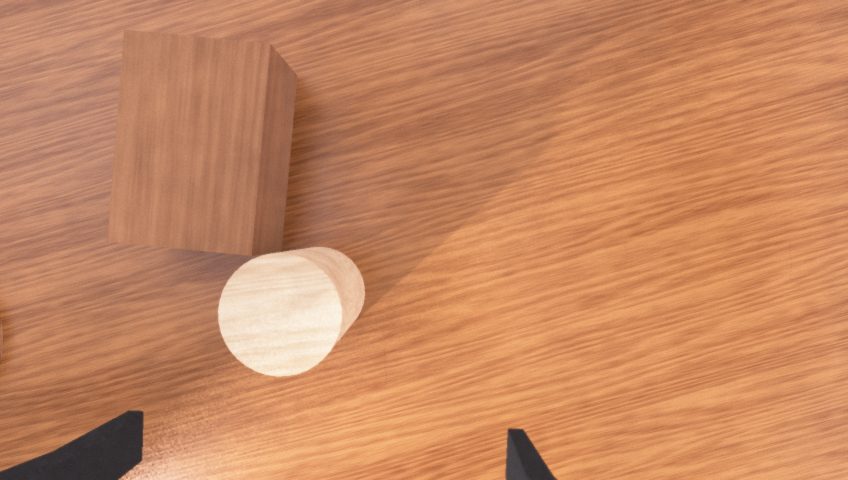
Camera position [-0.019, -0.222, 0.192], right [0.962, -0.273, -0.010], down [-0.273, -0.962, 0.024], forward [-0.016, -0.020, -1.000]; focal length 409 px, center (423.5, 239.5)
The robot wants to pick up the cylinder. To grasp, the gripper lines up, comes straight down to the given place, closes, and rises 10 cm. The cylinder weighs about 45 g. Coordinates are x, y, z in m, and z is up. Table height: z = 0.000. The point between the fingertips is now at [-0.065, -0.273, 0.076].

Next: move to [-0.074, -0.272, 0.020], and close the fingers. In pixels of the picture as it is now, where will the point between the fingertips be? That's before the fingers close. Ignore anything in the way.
[335, 377]

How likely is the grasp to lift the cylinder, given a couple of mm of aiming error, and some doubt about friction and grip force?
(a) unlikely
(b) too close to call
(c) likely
a

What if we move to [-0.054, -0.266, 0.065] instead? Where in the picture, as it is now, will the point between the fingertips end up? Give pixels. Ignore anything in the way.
[359, 396]

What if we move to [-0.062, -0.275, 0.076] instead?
[333, 447]

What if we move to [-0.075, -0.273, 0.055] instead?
[310, 420]

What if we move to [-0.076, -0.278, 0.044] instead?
[319, 419]
